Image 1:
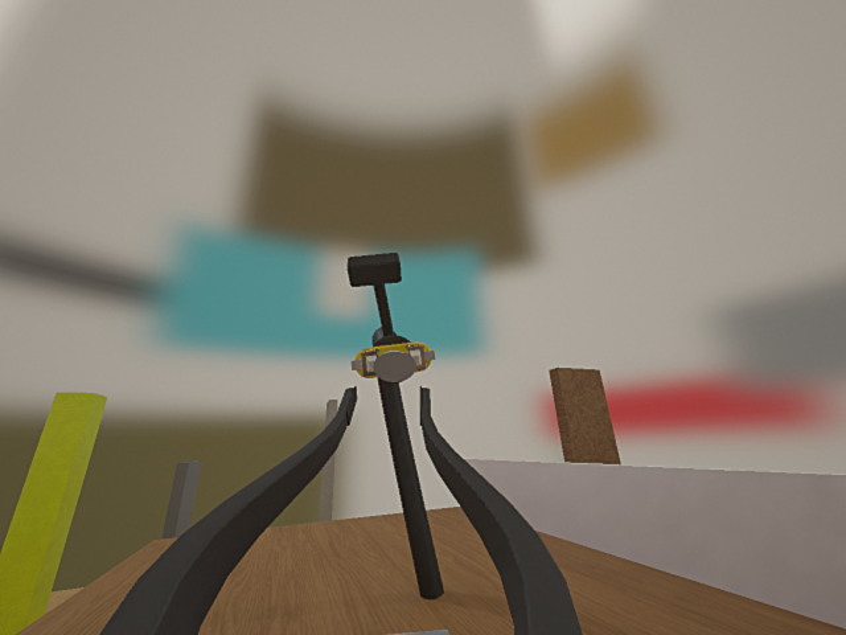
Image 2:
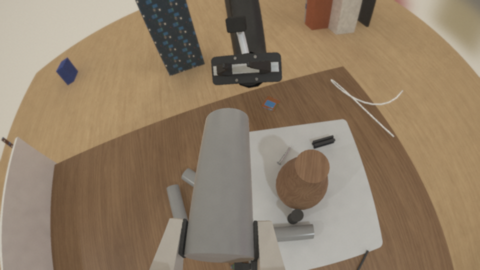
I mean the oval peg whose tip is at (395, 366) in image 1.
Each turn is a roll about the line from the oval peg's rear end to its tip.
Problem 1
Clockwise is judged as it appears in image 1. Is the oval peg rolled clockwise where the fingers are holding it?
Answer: Yes
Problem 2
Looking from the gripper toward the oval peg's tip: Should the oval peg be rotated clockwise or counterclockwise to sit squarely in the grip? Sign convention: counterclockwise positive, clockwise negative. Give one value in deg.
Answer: -6
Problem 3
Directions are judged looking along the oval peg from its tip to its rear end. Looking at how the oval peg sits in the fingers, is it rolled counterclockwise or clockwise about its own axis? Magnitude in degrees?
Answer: 6° clockwise
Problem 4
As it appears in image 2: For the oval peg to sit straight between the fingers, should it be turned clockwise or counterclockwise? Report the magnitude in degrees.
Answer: 6° clockwise
